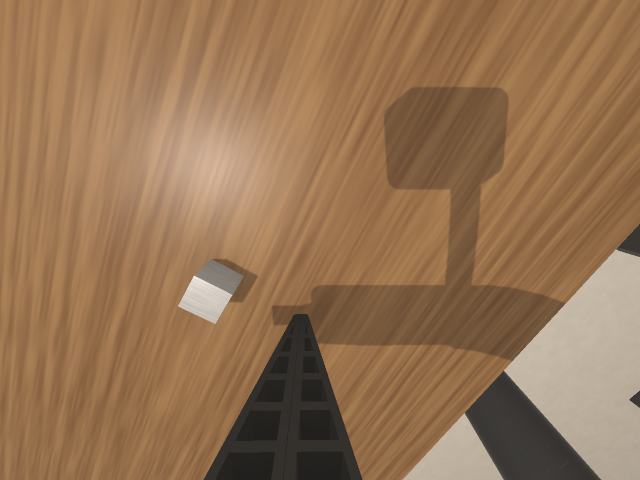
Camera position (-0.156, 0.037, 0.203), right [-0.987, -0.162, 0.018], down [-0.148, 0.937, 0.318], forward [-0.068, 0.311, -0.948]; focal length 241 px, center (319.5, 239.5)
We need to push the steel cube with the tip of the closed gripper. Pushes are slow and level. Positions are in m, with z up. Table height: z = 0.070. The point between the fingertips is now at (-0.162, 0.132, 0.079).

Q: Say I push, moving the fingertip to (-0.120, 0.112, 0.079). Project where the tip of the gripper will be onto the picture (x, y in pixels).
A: (232, 284)

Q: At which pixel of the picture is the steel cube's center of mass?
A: (213, 290)

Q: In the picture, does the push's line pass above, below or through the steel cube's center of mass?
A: Above it

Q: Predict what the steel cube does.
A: It slides, and turns counterclockwise by about 35° (seen from above).

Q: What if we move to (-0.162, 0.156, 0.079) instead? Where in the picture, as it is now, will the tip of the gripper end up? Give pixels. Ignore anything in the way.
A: (296, 353)

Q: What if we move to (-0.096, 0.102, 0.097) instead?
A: (170, 277)
